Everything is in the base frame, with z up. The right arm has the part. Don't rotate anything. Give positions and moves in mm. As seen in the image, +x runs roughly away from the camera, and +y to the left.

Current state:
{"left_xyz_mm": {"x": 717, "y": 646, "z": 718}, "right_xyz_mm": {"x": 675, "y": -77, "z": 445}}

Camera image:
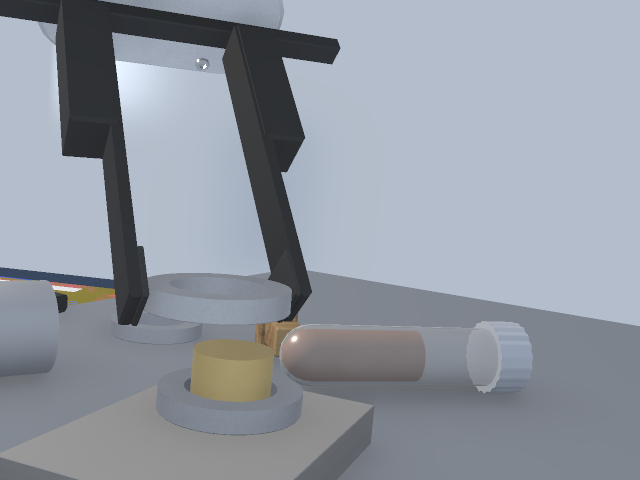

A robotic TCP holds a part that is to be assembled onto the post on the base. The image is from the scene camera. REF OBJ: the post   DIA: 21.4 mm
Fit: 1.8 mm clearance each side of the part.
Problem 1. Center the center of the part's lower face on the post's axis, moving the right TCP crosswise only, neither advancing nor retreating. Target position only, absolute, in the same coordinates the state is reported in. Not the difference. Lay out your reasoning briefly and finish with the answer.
Now at {"x": 675, "y": -77, "z": 445}
Move by {"x": 2, "y": -5, "z": 0}
x: 675 + 2 = 677
y: -77 - 5 = -82
z: 445 + 0 = 445
So: {"x": 677, "y": -82, "z": 445}
